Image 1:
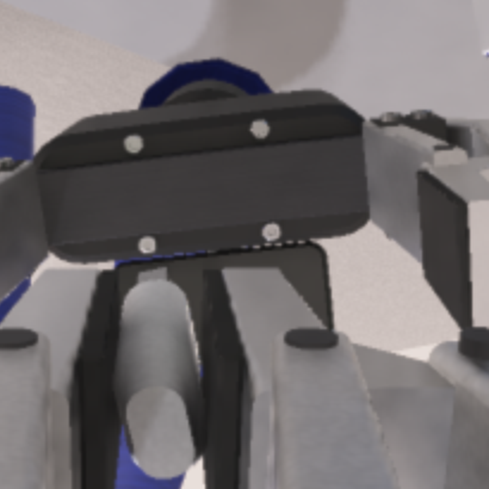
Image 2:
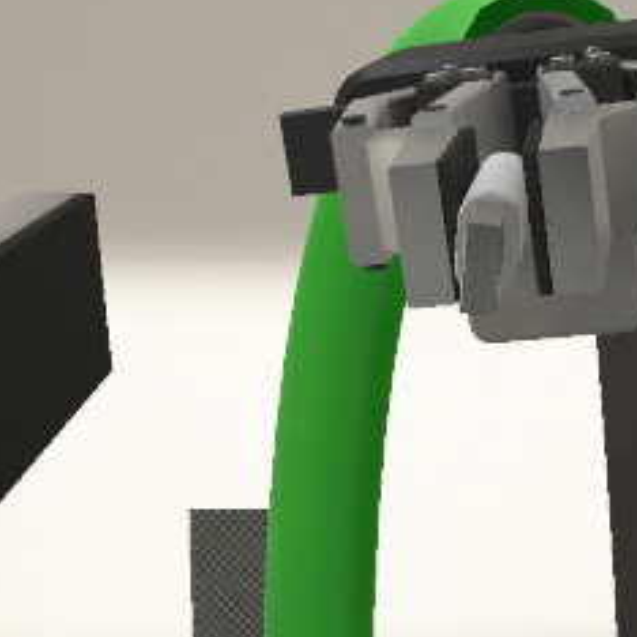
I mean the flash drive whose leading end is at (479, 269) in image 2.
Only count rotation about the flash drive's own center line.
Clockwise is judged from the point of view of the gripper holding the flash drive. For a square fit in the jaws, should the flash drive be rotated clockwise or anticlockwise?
clockwise
